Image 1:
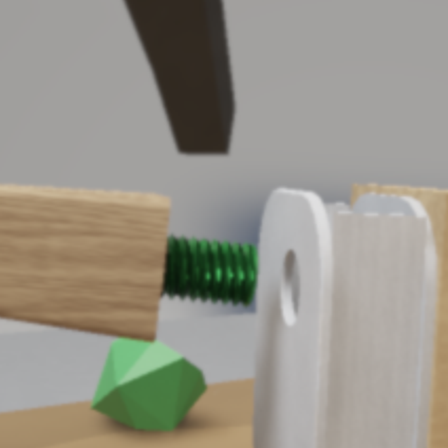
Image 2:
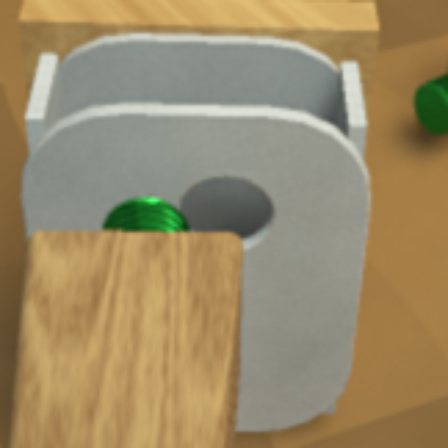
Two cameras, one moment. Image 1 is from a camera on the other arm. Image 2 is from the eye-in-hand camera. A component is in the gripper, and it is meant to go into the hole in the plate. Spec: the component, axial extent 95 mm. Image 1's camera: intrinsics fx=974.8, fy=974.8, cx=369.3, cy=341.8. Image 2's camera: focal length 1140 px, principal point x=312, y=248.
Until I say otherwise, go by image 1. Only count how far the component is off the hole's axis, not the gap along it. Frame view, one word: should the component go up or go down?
down
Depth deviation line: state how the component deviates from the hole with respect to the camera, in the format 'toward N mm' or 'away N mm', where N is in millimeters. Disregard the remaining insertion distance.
away 13.6 mm
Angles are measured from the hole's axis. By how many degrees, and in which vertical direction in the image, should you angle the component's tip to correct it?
5° up
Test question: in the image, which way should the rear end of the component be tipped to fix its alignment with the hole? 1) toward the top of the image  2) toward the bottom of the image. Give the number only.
2
